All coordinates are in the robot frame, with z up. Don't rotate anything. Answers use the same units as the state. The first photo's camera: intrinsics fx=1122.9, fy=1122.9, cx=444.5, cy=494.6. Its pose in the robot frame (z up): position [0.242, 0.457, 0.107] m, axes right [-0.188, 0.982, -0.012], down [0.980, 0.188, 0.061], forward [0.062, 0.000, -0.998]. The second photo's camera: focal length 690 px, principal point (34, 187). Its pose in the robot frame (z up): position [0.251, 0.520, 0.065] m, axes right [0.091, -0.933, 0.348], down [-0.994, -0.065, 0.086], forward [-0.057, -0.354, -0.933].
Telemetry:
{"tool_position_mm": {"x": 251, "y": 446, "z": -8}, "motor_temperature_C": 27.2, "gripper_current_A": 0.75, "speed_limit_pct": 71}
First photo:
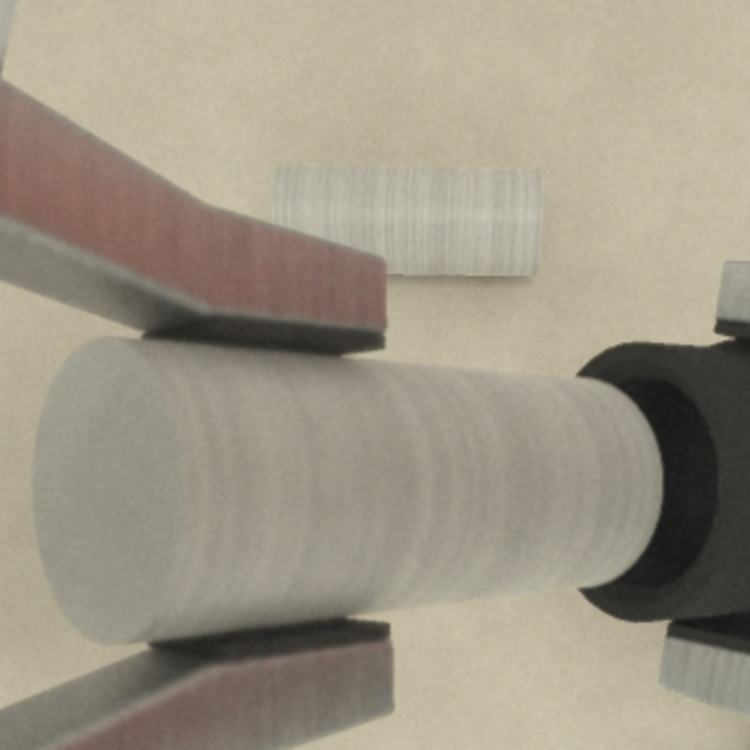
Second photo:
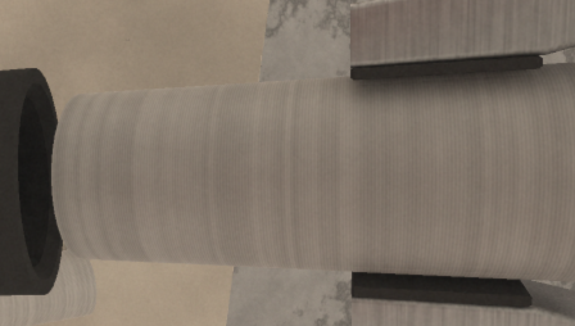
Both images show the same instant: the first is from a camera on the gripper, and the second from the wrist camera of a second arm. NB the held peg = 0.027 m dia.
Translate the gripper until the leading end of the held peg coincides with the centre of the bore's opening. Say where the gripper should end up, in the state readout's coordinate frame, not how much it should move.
{"x": 250, "y": 453, "z": -9}
